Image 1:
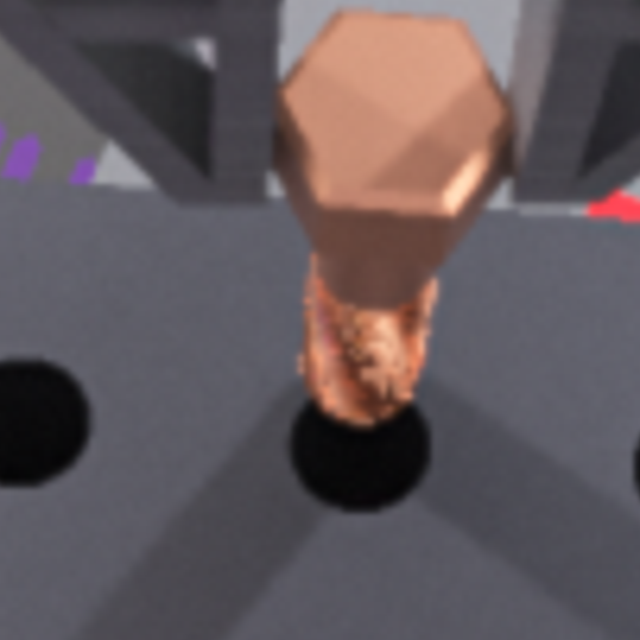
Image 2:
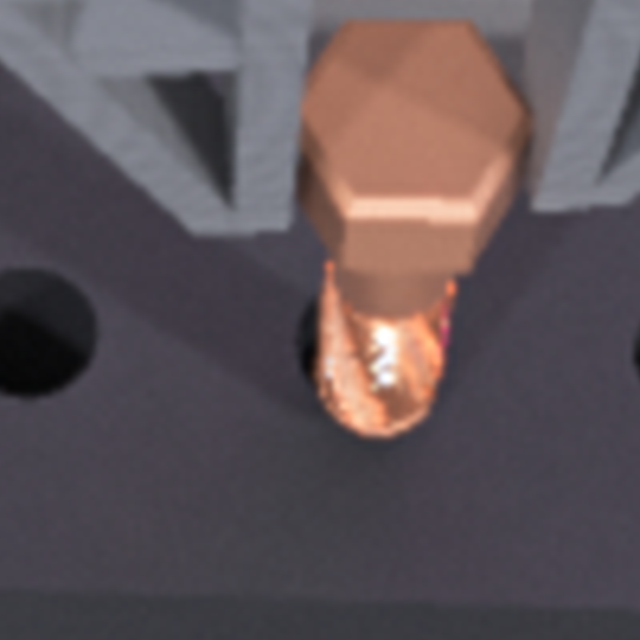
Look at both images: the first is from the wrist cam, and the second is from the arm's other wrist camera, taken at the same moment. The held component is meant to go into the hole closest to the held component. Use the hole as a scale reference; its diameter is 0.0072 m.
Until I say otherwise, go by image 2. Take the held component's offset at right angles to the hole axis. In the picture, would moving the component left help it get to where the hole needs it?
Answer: Yes

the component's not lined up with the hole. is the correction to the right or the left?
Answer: to the left

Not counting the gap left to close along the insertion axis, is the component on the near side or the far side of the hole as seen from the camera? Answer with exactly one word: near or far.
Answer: near

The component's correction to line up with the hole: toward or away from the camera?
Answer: Away

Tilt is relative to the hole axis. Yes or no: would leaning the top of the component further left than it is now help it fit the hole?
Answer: no

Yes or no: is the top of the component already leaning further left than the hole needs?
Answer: yes

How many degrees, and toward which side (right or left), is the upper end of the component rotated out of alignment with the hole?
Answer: 3° to the left
